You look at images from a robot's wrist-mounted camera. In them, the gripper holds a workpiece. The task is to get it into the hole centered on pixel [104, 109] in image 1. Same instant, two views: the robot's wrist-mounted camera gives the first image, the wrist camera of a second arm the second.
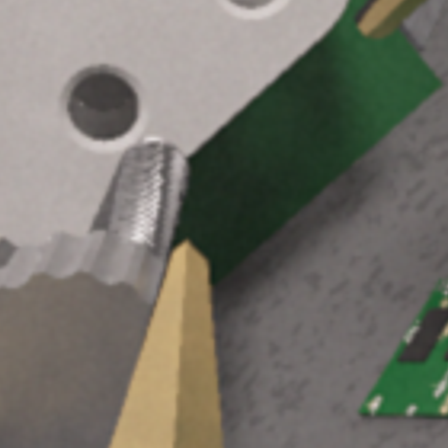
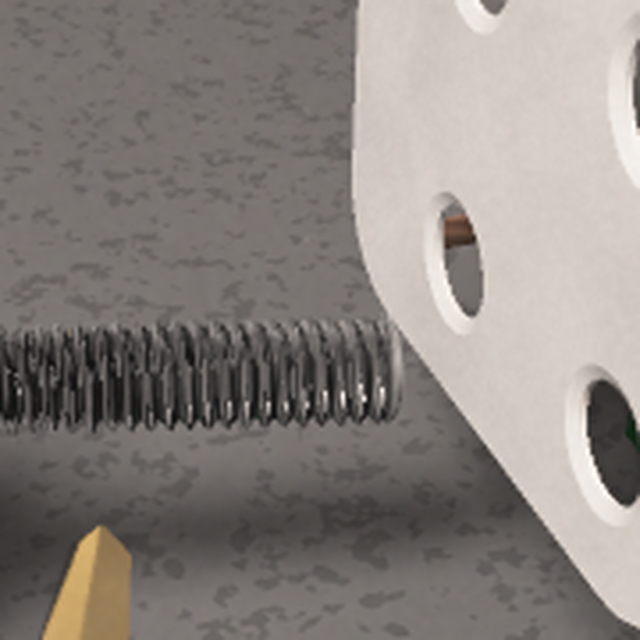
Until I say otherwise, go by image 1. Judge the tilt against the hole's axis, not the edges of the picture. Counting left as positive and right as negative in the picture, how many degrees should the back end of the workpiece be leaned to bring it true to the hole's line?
-10.3°

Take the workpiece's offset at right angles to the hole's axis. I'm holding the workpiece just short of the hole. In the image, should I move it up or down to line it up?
up

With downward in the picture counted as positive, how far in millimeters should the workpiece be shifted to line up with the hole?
-12.4 mm

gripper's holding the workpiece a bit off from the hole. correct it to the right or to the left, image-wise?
to the left

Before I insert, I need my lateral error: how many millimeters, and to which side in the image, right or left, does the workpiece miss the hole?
10.3 mm, right

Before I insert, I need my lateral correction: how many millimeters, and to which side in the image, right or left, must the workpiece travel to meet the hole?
10.3 mm, left

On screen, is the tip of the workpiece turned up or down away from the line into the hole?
up

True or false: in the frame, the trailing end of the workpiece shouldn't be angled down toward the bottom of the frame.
True

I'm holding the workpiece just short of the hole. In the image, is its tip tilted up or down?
Up
